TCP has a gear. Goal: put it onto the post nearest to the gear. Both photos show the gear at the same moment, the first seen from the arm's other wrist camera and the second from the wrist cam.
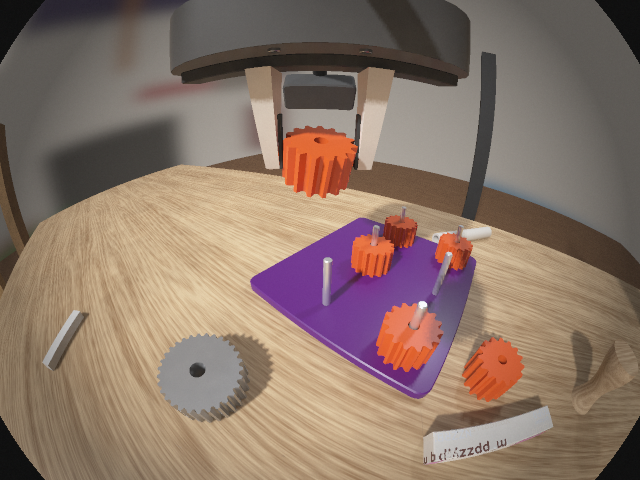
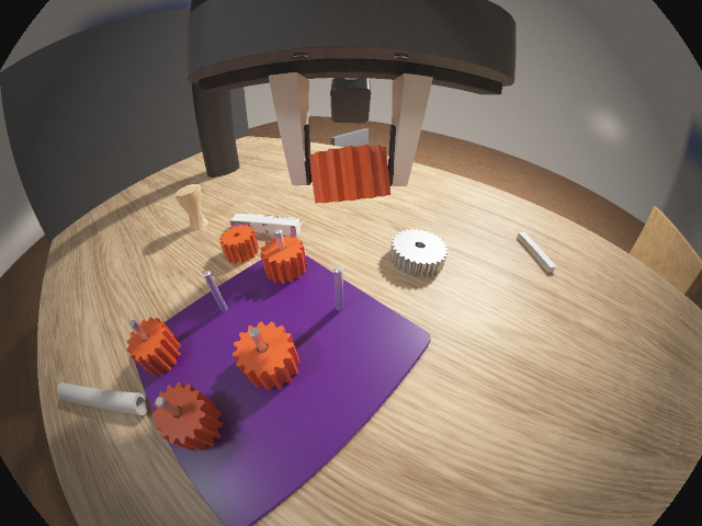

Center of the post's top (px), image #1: (327, 259)
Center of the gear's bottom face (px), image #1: (315, 176)
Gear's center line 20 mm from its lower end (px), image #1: (320, 144)
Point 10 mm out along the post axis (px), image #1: (328, 245)
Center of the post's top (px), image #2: (338, 268)
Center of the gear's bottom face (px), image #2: (352, 197)
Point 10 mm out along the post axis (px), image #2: (338, 255)
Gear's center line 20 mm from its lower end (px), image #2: (347, 155)
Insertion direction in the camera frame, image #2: [-0.01, 0.75, 0.66]
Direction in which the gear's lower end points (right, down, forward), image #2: [0.11, 0.94, 0.32]
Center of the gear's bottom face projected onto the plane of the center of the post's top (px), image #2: (351, 274)
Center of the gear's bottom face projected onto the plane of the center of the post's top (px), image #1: (315, 254)

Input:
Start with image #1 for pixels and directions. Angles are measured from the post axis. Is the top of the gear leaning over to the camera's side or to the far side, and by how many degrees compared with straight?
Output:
To the camera's side, 22.7 degrees.

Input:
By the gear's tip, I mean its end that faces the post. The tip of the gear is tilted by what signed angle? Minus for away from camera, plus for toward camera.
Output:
-22.7°

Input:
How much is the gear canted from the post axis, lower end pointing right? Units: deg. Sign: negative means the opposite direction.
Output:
-7.5

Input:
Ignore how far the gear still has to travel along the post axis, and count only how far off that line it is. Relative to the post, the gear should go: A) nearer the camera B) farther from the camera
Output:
A

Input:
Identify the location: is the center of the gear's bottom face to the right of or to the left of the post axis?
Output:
Left

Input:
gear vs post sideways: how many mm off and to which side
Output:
7.9 mm, left

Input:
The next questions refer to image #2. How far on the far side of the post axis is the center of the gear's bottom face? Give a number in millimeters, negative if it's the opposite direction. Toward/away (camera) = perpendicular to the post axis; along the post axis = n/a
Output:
-5.7

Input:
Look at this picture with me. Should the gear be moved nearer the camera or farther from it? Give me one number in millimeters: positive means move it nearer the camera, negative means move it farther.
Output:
-5.7 mm

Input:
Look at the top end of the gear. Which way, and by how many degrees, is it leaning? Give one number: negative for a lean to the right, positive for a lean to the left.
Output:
+6.6°

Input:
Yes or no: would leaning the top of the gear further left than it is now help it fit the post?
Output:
no
